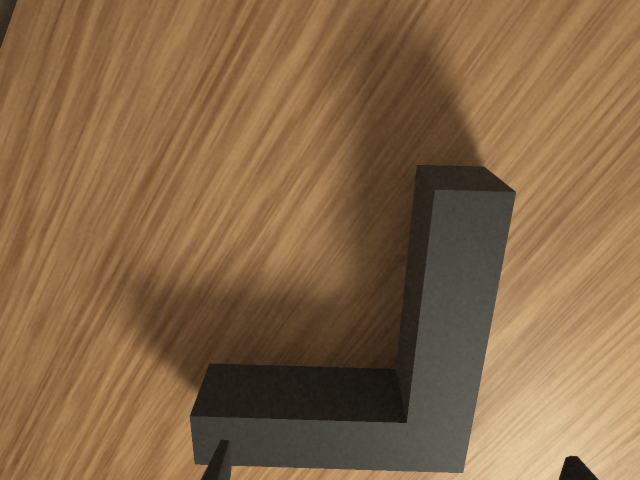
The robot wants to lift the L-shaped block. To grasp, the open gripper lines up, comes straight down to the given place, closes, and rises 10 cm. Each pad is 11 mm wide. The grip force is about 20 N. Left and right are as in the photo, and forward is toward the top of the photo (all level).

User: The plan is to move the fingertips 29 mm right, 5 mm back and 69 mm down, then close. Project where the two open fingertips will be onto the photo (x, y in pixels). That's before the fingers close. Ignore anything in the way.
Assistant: (343, 318) and (552, 327)

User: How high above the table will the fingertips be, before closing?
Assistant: 18 mm

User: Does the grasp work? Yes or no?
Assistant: Yes

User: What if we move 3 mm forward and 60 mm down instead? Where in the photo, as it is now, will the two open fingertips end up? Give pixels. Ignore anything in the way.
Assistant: (262, 311) and (486, 322)

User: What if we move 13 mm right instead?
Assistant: (287, 456) and (618, 471)

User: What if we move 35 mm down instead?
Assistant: (252, 364) and (509, 376)

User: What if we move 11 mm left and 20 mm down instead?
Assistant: (205, 396) and (488, 409)

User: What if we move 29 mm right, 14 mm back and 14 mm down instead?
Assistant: (349, 455) and (634, 468)
